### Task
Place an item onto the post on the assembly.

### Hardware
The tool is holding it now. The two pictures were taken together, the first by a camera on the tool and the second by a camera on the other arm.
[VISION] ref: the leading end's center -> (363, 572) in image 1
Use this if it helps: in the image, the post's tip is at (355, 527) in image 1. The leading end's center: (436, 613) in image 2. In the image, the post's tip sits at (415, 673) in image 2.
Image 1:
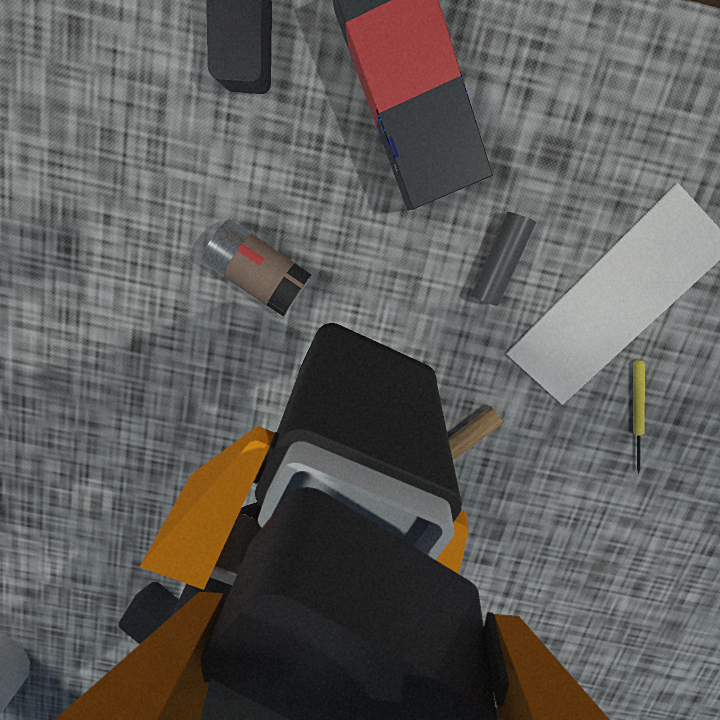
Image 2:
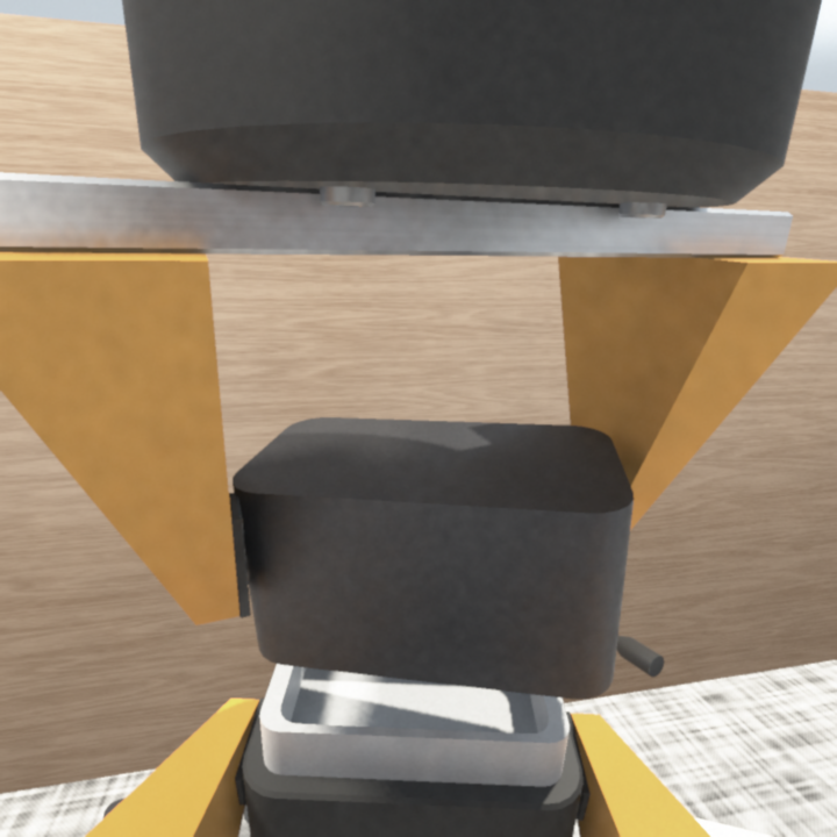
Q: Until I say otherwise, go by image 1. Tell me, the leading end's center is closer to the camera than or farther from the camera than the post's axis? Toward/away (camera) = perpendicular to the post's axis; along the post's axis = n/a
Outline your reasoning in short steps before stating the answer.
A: Image 1: leading end at (363, 572), post at (355, 527)
Image 2: leading end at (436, 613), post at (415, 673)
Let g be the gap along the axis, d the offset away from image 1's camera, and s the offset to the right in image 1
s ≈ 2.7 mm
In image 1 it looks 10.1 mm out along the axis: 0.7 g + 0.71 d - 0.01 s = 10.1
In image 2 it looks 9.1 mm out along the axis: 0.71 g - 0.65 d + 0.27 s = 9.1
Solving: g = 13.1 mm, d = 1.4 mm
Answer: farther
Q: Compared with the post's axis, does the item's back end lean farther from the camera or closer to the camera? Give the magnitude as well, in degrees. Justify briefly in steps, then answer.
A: If it were straight, the item would be seen about 49° from end-on
It's seen about 48° from end-on
Its back end leans 49 - 48 = 1° closer to the camera, so its leading end points farther from the camera
Answer: 1° closer
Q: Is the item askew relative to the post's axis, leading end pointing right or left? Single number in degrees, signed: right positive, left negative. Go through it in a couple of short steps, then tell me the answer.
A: Leading end at (363, 572)
20 mm back along its center line: (353, 652)
If it were straight, that would be at (358, 654)
The difference has a component of 5.3 px left
At about 4.94 px/mm, that's 5.3 / 4.94 = 1.1 mm
Its back end leans asin(1.1 / 20) = 3° that way, so its leading end points right
Answer: 3
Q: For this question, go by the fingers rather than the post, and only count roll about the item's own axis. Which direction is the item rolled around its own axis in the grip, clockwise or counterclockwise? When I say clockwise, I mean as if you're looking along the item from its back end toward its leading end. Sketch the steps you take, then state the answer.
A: Across its leading end, its midline runs from (269, 517) to (450, 623)
Square in the fingers, that would run from (255, 559) to (474, 585)
So it's rolled about 32° clockwise
Answer: clockwise
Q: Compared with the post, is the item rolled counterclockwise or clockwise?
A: clockwise
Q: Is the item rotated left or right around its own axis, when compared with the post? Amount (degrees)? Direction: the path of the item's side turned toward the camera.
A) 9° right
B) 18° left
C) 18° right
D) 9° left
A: A
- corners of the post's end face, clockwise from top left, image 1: (288, 458), (459, 528), (414, 587), (254, 525)
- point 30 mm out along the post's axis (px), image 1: (347, 634)
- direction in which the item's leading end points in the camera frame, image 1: [0.10, -0.40, 0.91]
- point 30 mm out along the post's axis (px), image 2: (421, 521)
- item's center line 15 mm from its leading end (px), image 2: (434, 533)
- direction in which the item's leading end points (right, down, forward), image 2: [0.03, 0.94, 0.34]
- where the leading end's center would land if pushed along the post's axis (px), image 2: (433, 675)
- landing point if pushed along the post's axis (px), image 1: (365, 531)
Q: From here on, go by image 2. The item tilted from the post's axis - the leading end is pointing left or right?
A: right
